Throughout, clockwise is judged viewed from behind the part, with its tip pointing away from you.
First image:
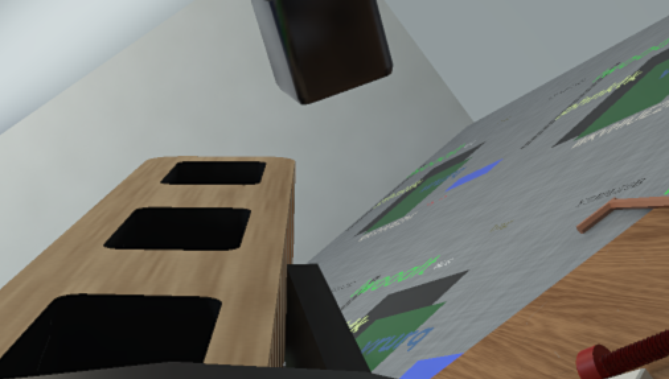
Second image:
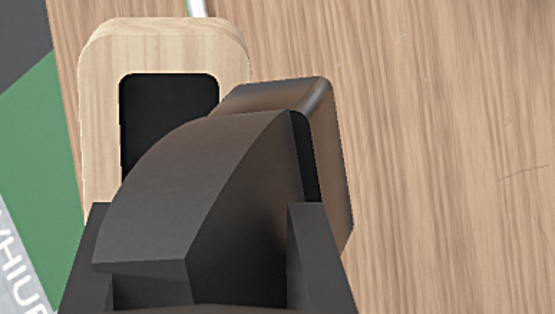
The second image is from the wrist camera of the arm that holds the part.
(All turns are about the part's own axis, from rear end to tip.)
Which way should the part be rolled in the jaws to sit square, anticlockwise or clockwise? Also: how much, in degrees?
clockwise, 11.7°
